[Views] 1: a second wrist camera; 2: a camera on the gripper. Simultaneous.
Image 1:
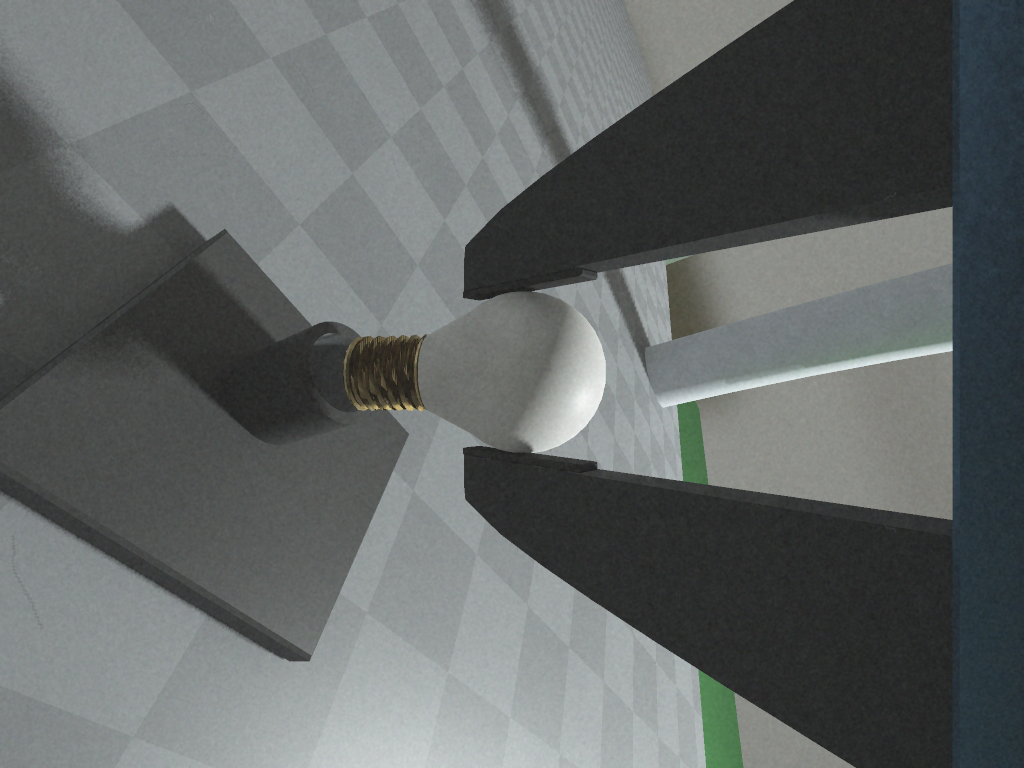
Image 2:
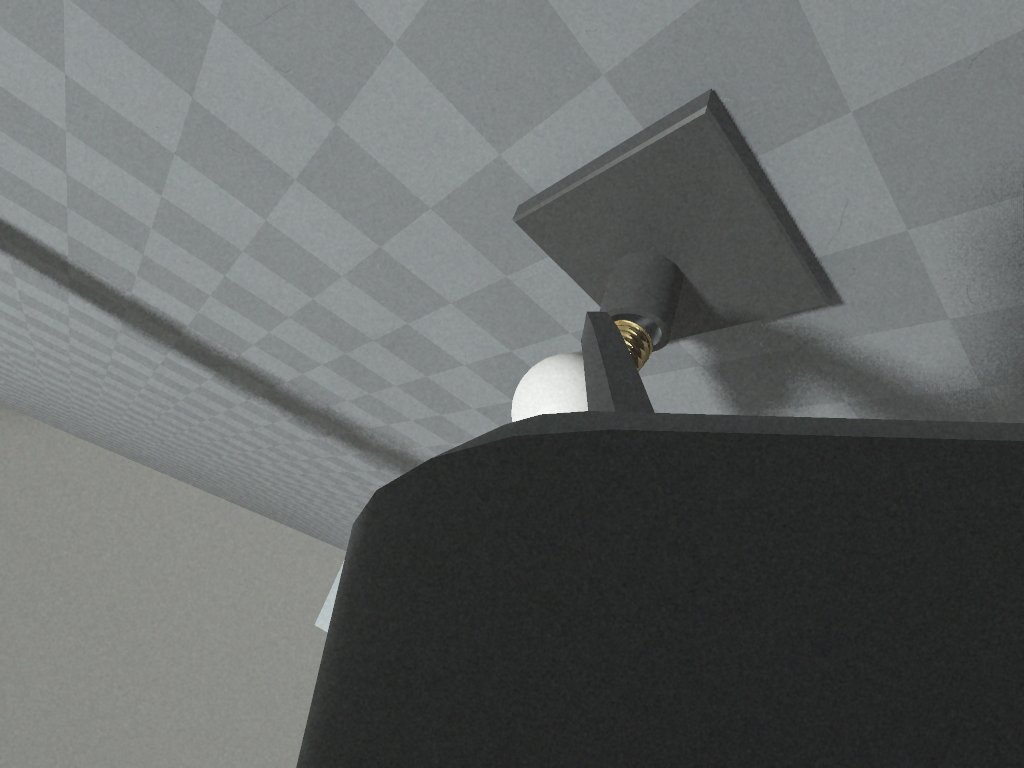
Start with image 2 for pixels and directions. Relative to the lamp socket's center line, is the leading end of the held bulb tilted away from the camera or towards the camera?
Away

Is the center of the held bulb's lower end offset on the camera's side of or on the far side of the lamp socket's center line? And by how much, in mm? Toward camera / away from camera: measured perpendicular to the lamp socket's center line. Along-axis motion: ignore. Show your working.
Image 2: leading end at [629, 340], lamp socket at [632, 331]
Image 1: leading end at [360, 373], lamp socket at [343, 372]
Let g be the gap along the axis, d the offset away from image 2's camera, and s the offset to the right in image 2
s ≈ -0.1 mm
In image 2 it looks 2.5 mm out along the axis: 0.81 g + 0.58 d = 2.5
In image 1 it looks 1.2 mm across the axis (down is positive): -0.96 d - 0.26 s = 1.2
Solving: g = 4.0 mm, d = -1.2 mm
Answer: Camera's side, 1.2 mm

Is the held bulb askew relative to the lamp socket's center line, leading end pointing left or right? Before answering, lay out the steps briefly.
Leading end at [629, 340]
20 mm back along its center line: [593, 385]
If it were straight, that would be at [612, 405]
The difference has a component of 23.4 px left
At about 4.13 px/mm, that's 23.4 / 4.13 = 5.7 mm
Its back end leans asin(5.7 / 20) = 17° that way, so its leading end points right
Answer: Right

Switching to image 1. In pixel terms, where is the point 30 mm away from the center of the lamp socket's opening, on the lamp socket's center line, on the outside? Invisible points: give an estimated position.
[474, 323]

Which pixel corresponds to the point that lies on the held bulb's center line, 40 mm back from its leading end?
[578, 372]

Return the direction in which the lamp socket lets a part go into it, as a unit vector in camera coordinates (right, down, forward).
[-0.85, 0.25, 0.46]

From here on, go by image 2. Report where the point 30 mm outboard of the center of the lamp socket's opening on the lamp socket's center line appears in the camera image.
[606, 428]

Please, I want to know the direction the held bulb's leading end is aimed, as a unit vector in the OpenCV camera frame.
[0.58, -0.59, 0.56]

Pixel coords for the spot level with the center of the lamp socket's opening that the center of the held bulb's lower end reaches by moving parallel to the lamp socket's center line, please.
[632, 328]

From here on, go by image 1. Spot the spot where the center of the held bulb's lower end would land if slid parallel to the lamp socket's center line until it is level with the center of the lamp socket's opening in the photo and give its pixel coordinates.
[345, 378]

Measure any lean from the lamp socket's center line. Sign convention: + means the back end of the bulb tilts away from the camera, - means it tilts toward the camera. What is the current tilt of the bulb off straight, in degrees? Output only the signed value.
+13

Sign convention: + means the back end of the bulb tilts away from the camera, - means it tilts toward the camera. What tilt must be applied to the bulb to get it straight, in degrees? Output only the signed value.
-13
